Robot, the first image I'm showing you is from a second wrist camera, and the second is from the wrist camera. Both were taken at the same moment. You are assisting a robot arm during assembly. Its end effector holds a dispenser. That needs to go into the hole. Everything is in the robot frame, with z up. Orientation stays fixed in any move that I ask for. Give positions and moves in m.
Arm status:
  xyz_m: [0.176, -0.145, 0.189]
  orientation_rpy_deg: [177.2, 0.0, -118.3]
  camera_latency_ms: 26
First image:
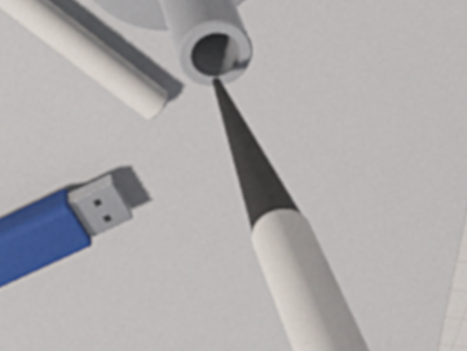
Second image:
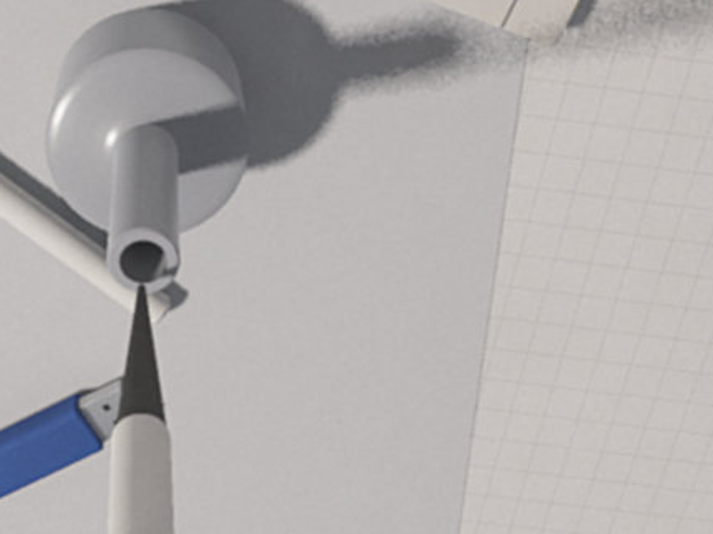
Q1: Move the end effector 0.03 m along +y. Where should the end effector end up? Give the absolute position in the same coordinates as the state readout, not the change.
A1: [0.176, -0.115, 0.189]
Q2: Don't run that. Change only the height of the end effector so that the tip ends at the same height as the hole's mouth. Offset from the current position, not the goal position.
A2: [0.000, 0.000, -0.004]
